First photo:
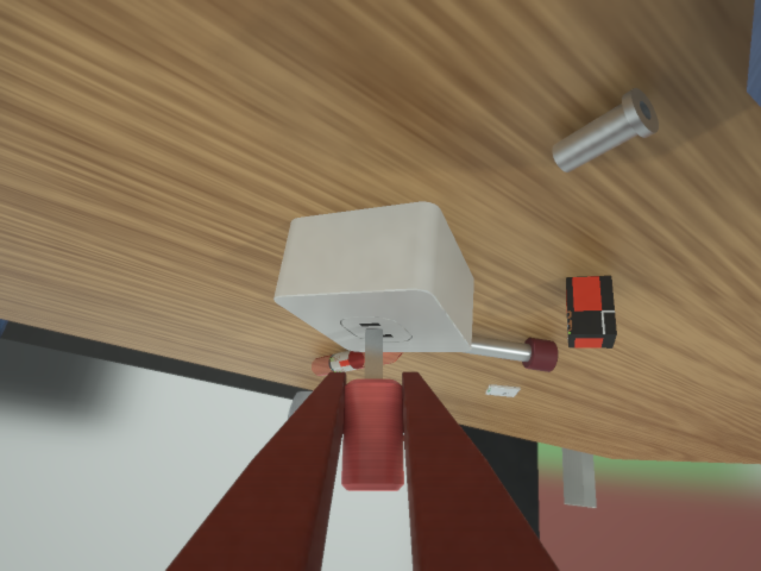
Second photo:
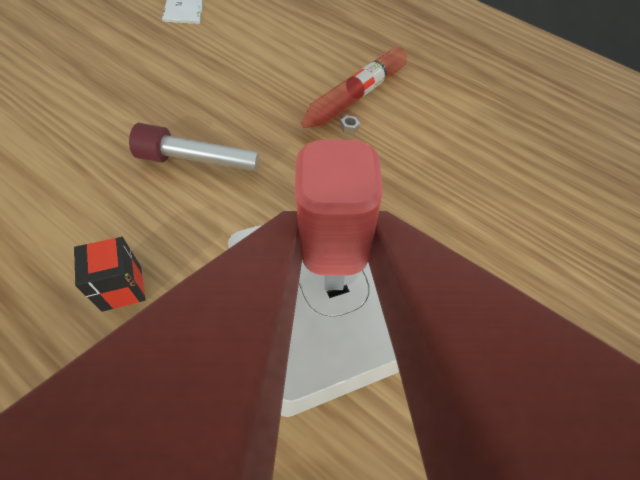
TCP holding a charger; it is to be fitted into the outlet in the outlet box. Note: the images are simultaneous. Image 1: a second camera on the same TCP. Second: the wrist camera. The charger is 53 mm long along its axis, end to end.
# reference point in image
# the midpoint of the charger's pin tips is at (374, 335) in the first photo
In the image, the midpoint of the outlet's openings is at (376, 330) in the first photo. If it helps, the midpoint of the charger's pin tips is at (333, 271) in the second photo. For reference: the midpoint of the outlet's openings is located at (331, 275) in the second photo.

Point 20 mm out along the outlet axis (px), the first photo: (370, 383)
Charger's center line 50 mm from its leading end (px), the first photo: (373, 479)
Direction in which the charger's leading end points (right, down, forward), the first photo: [0.00, -0.91, 0.42]
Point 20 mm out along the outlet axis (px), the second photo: (339, 246)
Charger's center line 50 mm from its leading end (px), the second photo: (338, 178)
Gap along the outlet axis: 2 mm
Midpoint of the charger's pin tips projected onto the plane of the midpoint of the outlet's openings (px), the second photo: (332, 273)
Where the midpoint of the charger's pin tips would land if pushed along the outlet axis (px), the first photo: (375, 330)
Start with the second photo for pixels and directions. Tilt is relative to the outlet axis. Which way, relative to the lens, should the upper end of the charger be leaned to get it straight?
Away from the lens
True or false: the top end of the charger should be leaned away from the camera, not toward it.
True
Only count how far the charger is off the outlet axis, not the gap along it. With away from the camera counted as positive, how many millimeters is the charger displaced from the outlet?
1 mm
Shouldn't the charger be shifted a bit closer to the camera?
Yes
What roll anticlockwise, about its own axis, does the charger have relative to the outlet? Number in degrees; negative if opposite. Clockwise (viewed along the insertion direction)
-22
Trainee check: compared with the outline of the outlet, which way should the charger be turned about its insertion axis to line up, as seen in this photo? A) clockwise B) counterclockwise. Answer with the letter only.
B
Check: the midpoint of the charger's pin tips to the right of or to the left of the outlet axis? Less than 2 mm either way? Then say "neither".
neither
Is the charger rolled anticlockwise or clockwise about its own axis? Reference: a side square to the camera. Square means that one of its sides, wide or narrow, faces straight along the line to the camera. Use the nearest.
Anticlockwise
